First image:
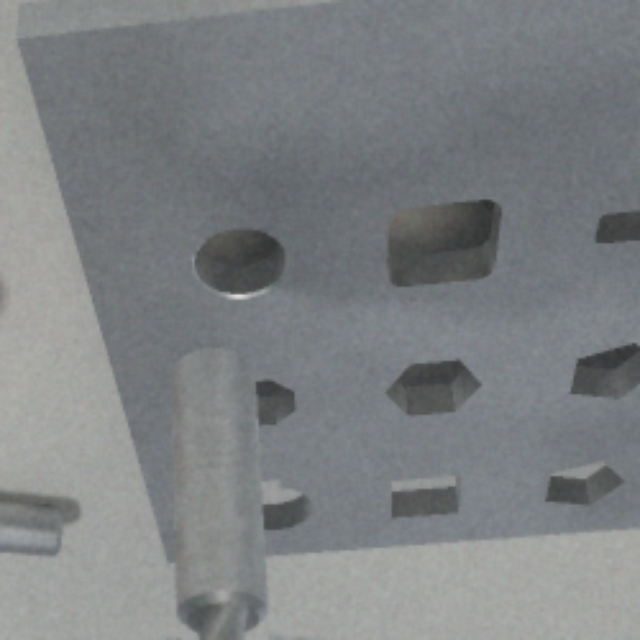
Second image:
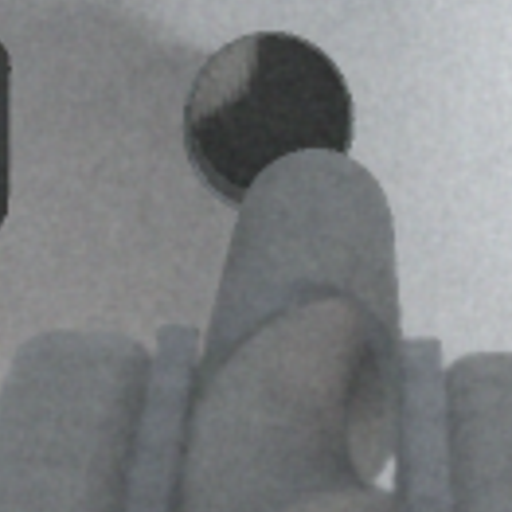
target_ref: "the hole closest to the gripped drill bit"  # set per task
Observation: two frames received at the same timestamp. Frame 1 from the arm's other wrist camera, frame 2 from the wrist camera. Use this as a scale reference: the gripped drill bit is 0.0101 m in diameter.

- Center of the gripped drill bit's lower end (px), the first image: (213, 368)
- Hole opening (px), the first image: (240, 264)
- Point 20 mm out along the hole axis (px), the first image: (245, 390)
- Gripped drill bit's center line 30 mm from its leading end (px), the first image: (221, 587)
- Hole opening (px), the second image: (268, 122)
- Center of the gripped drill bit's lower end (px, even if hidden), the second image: (314, 231)
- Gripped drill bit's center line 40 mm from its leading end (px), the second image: (295, 447)
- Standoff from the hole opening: 18.8 mm
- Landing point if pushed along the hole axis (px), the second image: (318, 167)
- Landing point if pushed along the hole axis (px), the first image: (210, 249)
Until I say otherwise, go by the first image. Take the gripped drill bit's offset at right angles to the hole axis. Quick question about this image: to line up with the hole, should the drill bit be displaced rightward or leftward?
It should be displaced rightward.
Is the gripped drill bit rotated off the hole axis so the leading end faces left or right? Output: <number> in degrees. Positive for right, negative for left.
-0.5
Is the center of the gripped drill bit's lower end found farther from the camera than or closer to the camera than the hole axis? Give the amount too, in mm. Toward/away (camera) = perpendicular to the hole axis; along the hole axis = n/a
Closer, 2.9 mm
